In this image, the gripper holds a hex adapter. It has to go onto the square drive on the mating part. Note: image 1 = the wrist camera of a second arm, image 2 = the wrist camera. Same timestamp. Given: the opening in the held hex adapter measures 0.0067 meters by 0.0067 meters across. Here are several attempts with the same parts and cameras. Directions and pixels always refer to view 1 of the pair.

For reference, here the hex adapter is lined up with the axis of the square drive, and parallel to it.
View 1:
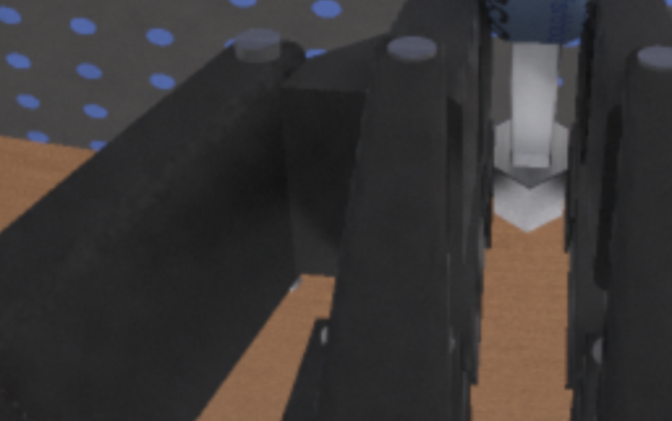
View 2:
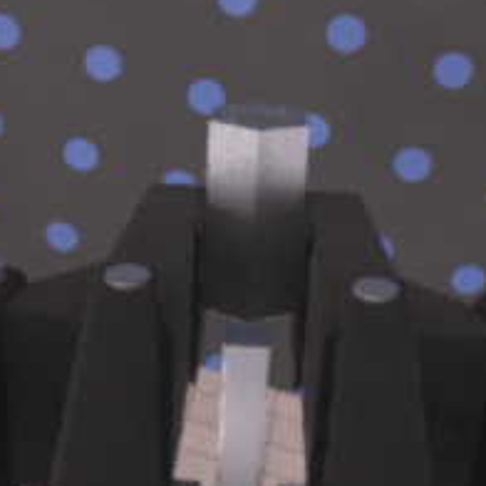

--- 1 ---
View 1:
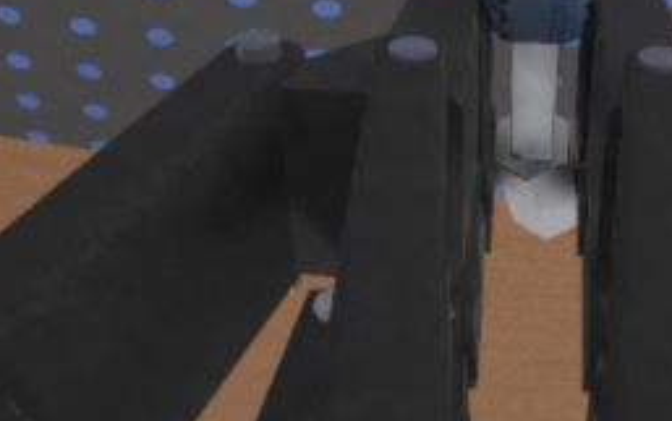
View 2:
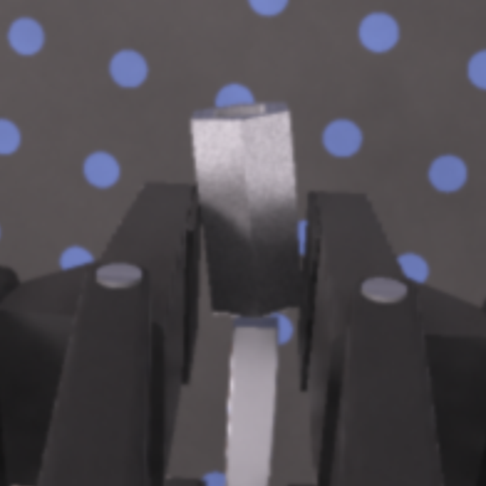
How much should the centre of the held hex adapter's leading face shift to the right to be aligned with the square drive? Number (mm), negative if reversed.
0.0
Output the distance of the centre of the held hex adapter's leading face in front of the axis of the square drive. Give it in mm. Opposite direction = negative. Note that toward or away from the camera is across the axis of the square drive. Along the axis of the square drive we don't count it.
-0.1
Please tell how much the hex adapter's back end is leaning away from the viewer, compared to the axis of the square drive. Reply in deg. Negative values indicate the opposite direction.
-5
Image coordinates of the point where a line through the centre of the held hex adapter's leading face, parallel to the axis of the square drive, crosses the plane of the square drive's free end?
x=531, y=134

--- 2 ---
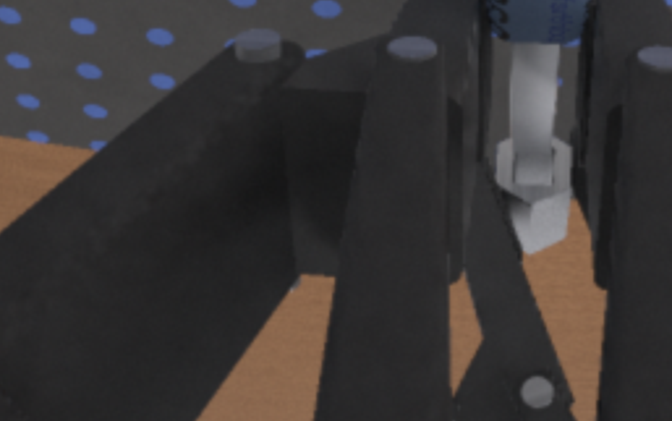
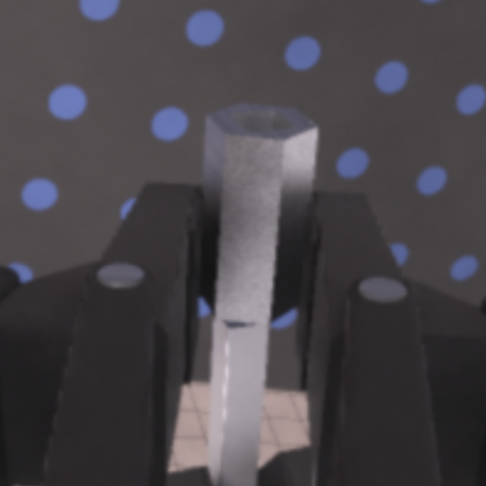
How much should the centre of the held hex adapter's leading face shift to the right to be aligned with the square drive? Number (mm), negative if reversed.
-0.6
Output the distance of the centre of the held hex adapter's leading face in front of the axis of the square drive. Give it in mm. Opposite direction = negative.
+3.5
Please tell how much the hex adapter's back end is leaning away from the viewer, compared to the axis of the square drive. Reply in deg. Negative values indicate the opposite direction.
-3
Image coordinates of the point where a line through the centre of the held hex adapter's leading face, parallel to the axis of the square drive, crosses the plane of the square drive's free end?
x=534, y=155

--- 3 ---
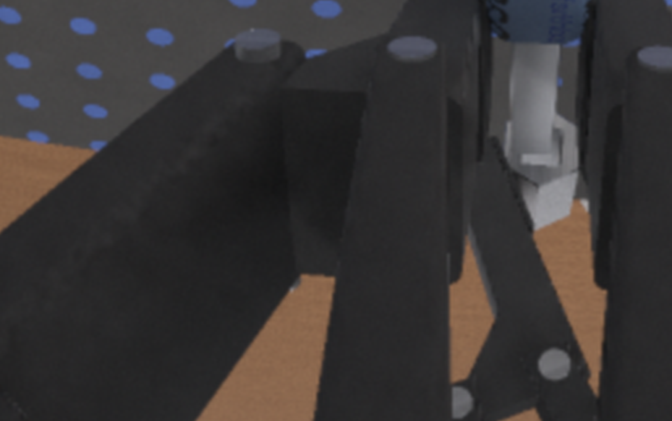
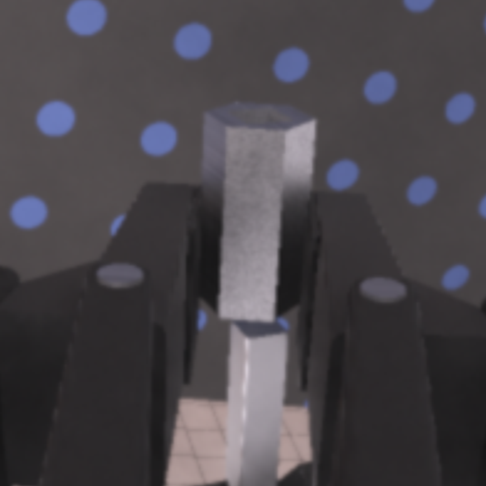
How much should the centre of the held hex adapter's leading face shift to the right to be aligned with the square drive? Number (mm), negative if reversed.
-1.8
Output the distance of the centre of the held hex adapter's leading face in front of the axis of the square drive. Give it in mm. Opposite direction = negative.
0.0
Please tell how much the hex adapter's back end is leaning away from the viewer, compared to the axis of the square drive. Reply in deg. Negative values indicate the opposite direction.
0
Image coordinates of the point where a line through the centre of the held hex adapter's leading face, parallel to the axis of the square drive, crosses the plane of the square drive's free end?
x=542, y=136

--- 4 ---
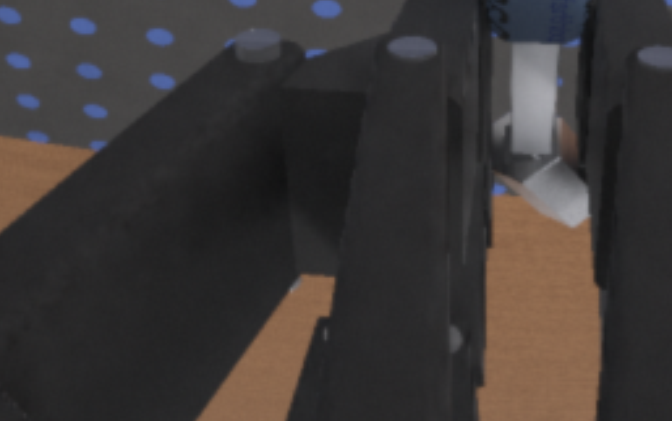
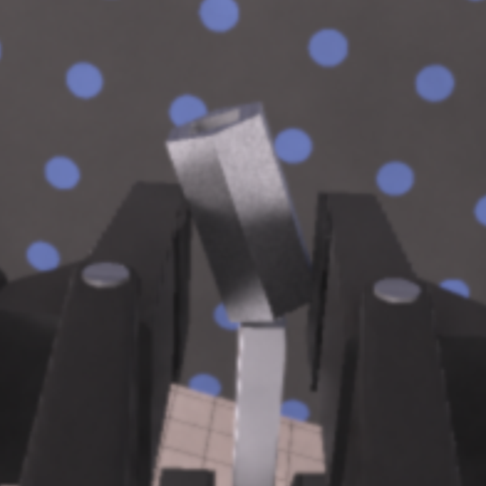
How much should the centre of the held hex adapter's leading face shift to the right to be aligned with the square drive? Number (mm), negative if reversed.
+1.3
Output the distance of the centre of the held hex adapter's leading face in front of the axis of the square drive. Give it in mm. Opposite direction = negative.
0.0
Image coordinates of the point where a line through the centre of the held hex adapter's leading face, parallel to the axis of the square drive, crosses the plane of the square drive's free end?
x=523, y=135
